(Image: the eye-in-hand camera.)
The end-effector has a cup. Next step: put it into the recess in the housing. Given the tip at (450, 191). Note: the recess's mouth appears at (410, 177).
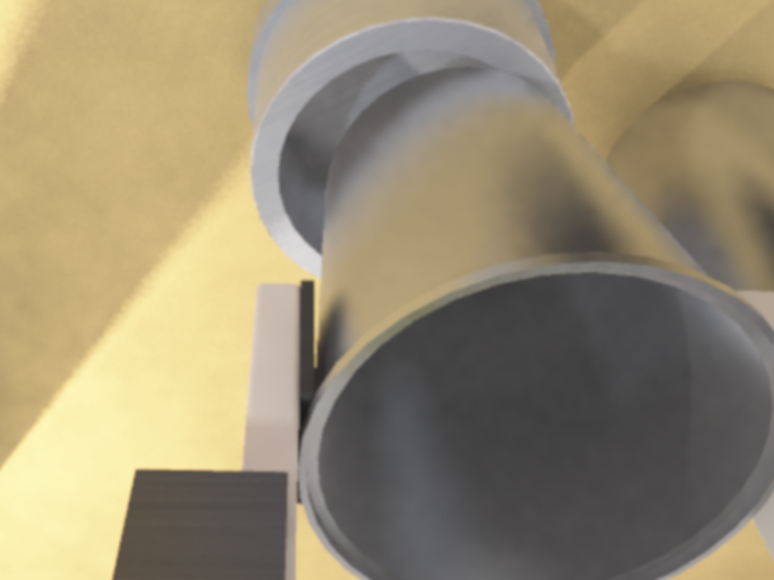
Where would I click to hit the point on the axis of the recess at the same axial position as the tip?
(411, 187)
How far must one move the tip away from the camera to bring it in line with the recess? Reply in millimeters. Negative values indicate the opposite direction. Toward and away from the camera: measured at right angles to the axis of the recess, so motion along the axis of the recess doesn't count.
-2.7
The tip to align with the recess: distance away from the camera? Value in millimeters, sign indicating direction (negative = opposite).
-2.7
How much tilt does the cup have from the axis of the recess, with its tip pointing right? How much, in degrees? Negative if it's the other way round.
-3
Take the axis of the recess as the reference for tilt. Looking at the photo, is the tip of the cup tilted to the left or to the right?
To the left.
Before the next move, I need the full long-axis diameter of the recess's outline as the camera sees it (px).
271 px
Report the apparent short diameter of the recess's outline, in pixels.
225 px
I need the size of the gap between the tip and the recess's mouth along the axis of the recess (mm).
3.5 mm
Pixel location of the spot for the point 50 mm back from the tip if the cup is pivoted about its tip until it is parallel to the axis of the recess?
(486, 378)
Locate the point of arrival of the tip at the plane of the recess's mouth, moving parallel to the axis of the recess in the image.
(448, 181)
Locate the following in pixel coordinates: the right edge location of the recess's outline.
(546, 148)
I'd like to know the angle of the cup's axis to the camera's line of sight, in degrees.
29°
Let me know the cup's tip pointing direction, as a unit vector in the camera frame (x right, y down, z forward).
[0.00, -0.63, 0.78]
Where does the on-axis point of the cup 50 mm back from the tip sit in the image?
(500, 345)
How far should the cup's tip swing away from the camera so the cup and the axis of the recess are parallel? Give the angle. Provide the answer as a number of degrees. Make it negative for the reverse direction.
-7
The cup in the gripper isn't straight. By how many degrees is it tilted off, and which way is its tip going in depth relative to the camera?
7°, tip away from the camera
